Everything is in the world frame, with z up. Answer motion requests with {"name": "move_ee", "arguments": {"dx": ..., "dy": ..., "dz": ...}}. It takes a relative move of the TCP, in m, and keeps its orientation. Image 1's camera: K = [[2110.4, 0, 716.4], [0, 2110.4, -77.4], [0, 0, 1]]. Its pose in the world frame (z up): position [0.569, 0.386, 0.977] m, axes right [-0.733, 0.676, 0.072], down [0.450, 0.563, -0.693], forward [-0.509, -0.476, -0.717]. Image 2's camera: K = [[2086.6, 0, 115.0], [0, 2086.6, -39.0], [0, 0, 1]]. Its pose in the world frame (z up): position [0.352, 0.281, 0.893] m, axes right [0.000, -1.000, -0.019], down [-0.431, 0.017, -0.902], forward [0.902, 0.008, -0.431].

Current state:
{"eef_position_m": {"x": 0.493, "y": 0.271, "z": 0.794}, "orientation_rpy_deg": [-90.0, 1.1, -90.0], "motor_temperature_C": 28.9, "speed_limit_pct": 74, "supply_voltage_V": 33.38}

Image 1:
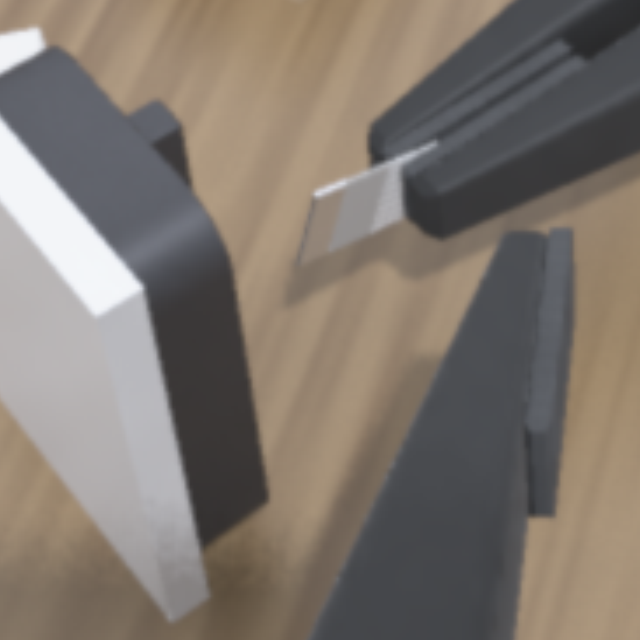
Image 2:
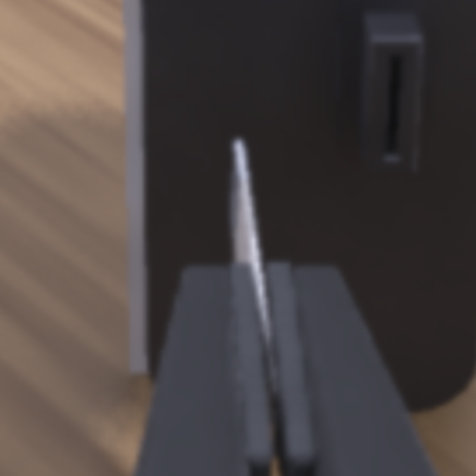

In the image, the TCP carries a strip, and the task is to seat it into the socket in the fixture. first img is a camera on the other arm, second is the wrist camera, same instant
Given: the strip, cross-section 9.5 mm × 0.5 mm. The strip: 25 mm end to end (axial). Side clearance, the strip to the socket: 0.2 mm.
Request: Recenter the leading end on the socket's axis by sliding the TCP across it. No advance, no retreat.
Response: {"name": "move_ee", "arguments": {"dx": 0.000, "dy": -0.014, "dz": 0.004}}
